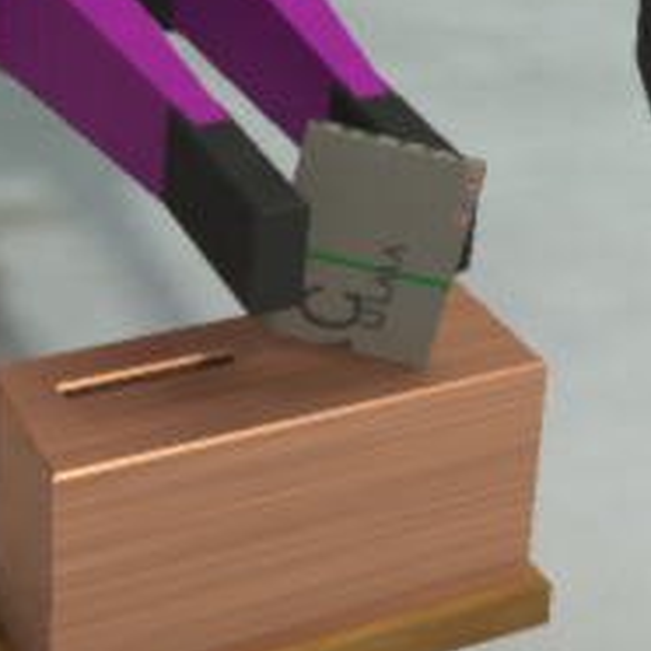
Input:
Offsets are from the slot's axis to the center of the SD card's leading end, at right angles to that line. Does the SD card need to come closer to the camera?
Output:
Yes.
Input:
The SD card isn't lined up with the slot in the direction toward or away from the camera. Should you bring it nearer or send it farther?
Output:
Nearer
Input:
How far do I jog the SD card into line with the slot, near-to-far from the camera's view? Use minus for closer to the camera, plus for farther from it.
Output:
-5.3 mm
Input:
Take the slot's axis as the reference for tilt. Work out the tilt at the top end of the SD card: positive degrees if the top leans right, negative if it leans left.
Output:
+10.8°
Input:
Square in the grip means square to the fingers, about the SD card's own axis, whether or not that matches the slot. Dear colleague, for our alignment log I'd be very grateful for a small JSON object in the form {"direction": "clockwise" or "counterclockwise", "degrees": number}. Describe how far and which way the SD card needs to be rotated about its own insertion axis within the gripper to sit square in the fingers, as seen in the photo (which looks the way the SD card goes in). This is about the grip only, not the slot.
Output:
{"direction": "counterclockwise", "degrees": 29.3}
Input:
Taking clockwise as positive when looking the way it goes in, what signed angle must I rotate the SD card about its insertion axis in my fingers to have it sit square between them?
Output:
-29.3°
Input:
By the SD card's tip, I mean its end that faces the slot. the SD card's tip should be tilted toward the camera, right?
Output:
yes
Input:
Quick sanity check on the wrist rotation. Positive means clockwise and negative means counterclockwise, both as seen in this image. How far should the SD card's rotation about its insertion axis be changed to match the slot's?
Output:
-28.8°
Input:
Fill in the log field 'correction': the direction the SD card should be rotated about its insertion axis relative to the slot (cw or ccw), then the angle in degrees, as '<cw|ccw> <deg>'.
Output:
ccw 28.8
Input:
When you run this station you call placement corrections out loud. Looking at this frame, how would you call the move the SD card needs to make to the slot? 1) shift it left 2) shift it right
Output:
1
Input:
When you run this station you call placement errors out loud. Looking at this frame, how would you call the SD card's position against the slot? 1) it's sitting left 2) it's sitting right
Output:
2
